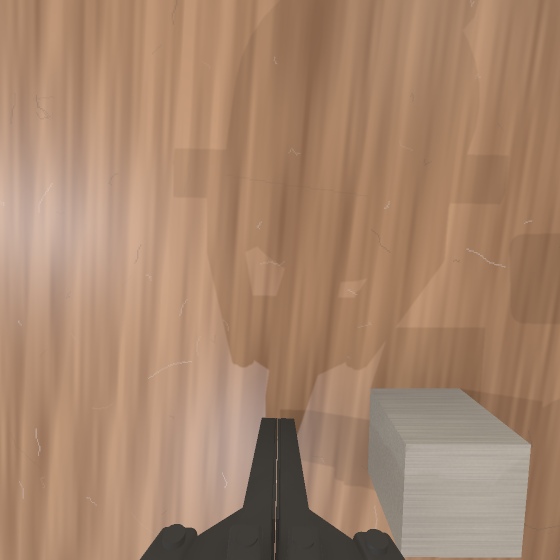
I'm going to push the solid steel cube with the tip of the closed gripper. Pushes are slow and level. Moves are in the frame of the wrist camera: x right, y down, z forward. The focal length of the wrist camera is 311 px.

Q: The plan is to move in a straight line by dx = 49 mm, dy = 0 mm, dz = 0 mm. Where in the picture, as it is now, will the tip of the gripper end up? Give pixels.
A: (409, 444)

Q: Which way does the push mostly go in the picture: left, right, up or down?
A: right

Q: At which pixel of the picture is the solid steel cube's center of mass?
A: (434, 460)

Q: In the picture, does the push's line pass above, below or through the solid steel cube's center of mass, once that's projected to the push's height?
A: Through it

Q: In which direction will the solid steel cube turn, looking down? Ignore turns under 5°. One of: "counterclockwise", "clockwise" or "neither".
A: neither
